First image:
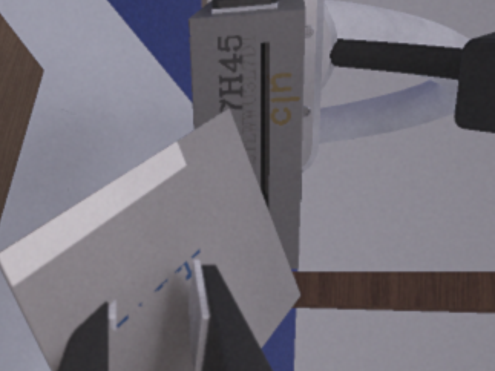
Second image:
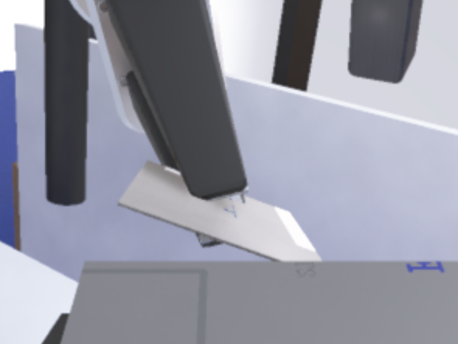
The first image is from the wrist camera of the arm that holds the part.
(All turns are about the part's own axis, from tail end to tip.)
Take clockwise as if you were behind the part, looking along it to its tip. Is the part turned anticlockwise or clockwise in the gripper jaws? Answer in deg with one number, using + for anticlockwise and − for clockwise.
29.1
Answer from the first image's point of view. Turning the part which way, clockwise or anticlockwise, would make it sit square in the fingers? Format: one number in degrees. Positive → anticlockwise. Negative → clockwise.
-29.1
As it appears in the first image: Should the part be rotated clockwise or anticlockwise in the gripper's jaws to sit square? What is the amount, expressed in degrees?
Clockwise, 29.1°
